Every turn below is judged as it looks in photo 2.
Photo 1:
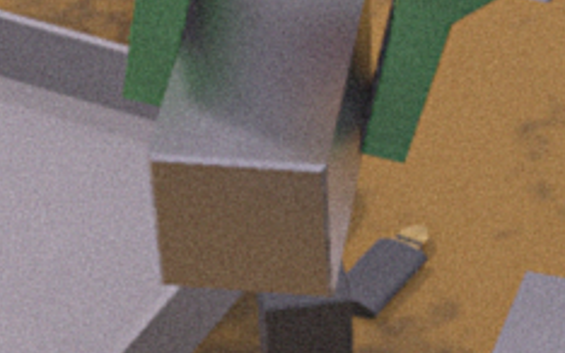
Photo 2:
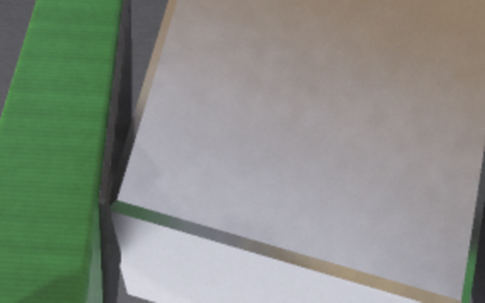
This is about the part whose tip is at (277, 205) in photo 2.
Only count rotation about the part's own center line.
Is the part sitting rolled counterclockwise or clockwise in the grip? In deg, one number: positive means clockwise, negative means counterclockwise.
+13
